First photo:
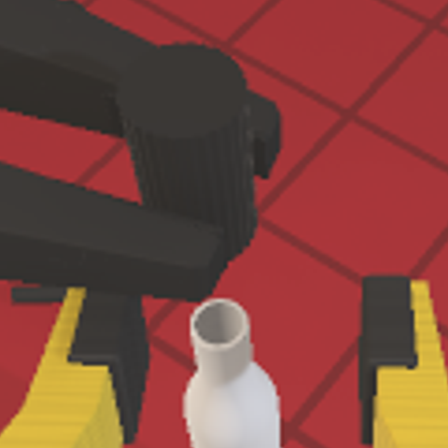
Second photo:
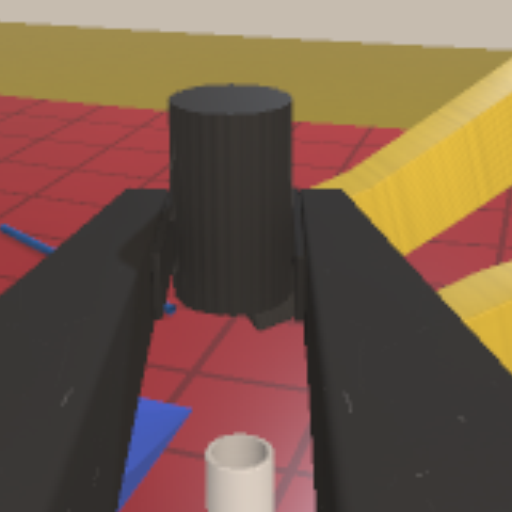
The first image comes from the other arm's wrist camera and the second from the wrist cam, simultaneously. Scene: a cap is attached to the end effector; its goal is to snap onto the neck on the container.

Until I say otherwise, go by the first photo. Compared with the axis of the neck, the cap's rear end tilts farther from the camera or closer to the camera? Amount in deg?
0°
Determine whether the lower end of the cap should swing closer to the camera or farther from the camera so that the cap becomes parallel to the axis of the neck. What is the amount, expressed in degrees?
0°
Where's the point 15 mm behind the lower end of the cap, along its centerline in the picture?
(192, 157)
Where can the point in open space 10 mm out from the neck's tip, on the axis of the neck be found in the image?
(214, 292)
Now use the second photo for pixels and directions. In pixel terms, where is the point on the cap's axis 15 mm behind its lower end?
(231, 190)
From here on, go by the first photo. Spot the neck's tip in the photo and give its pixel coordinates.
(219, 323)
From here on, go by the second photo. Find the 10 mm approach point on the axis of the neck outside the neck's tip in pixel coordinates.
(239, 397)
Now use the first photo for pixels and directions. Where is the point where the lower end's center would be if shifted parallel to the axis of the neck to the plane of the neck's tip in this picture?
(217, 319)
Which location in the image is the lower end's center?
(203, 223)
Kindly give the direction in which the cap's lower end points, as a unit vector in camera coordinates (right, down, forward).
[-0.03, 0.47, 0.88]
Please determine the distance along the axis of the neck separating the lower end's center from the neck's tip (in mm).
28
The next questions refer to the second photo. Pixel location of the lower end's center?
(232, 290)
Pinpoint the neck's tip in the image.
(239, 451)
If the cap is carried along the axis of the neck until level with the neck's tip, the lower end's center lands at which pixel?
(235, 453)
